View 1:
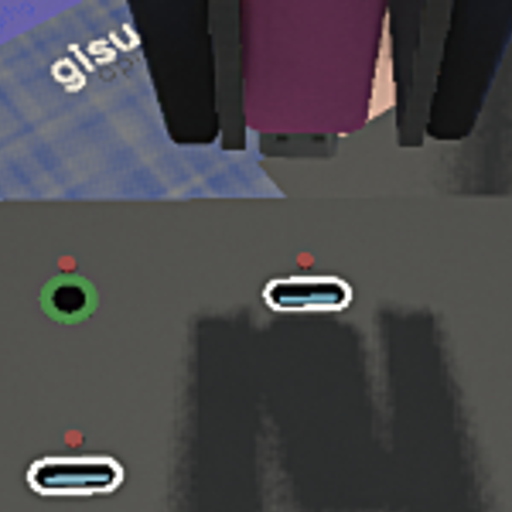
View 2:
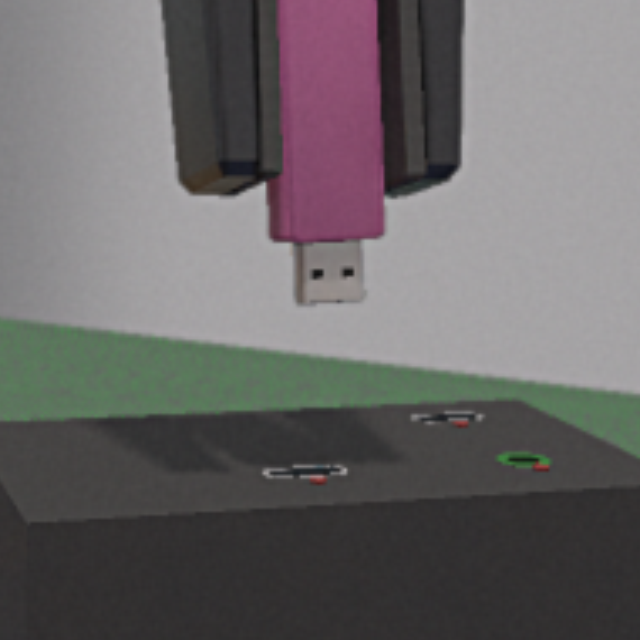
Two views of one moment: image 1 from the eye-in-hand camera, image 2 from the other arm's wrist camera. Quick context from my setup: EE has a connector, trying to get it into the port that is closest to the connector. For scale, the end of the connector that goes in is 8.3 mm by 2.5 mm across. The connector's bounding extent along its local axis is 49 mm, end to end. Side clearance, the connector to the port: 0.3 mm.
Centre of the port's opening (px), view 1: (307, 294)
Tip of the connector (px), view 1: (297, 148)
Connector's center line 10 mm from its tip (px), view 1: (303, 80)
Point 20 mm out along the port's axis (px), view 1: (312, 172)
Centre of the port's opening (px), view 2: (305, 472)
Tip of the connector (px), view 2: (329, 302)
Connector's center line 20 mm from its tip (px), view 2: (322, 124)
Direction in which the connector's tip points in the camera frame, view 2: [0.04, 1.00, -0.02]
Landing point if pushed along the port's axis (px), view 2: (324, 477)
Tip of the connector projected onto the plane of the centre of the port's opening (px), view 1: (295, 273)
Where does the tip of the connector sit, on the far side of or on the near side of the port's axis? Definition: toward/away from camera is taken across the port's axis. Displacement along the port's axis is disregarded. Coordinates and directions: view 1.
Far side
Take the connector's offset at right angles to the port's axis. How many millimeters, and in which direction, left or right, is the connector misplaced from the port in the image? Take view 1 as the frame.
1.5 mm, left
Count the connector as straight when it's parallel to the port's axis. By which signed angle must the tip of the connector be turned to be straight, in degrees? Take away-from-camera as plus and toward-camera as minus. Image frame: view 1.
-6°
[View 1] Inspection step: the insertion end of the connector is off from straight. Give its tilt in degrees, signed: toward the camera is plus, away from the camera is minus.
-6°
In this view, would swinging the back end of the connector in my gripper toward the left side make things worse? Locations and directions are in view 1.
No
